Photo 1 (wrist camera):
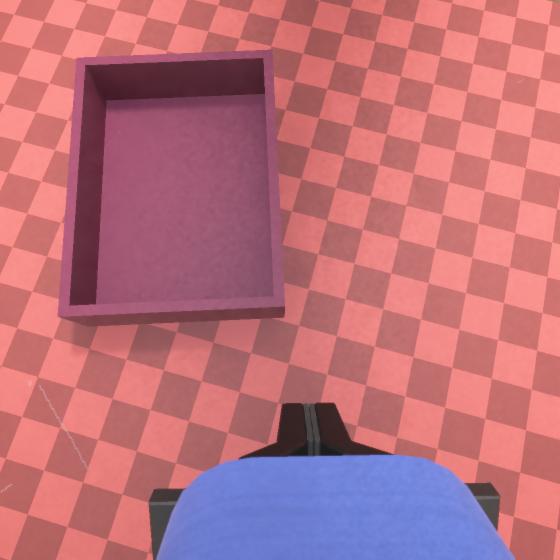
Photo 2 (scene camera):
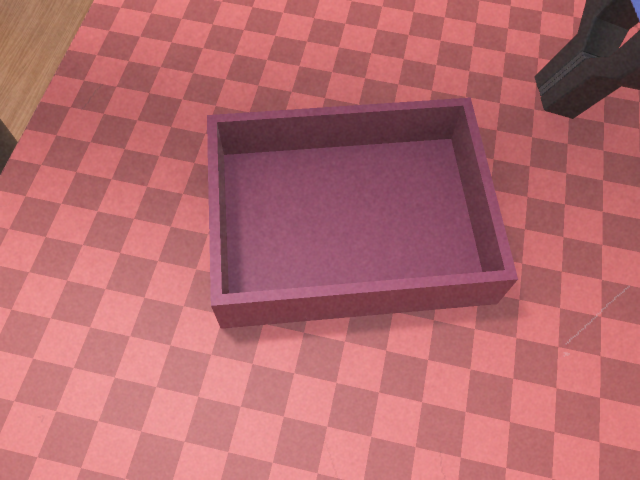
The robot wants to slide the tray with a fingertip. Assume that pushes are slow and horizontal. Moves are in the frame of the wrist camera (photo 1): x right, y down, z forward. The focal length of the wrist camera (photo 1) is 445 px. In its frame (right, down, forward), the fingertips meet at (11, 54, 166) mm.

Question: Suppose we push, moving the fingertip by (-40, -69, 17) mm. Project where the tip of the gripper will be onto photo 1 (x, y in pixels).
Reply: (209, 245)

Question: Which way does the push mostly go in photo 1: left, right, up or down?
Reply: up

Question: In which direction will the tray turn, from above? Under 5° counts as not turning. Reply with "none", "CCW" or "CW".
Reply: none

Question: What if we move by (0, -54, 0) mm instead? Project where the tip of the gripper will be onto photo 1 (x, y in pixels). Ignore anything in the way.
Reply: (308, 281)

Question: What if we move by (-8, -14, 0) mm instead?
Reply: (287, 388)
